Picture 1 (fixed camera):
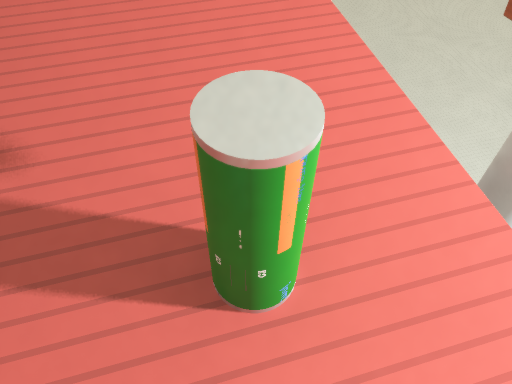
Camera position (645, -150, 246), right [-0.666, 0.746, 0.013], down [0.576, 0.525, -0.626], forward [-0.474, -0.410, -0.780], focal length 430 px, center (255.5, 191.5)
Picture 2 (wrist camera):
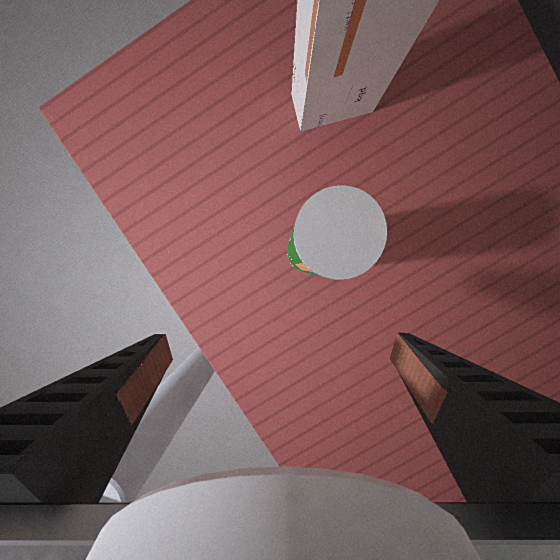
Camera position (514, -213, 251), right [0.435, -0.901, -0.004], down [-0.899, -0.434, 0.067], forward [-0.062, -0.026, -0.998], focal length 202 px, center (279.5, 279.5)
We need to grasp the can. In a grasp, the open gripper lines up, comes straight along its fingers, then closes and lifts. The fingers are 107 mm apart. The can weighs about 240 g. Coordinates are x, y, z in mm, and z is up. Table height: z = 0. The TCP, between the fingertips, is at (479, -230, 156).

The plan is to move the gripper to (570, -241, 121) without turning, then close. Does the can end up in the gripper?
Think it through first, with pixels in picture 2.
Open fingertips: (275, 206) and (445, 204)
Their height above the table: 121 mm
Way in: clear.
The fingers overlap it by 17 mm from their tips.
Width at the pads: 51 mm
Once gripped, the pads press on it about 15° from head-on.
Weight: about 240 g
Center of mass: (318, 245)
The pads can hold that.
Answer: Yes.

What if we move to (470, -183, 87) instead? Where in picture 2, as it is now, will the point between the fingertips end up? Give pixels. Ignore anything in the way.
(224, 299)

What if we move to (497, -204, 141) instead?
(252, 287)

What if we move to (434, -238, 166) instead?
(253, 452)

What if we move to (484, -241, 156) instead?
(306, 348)
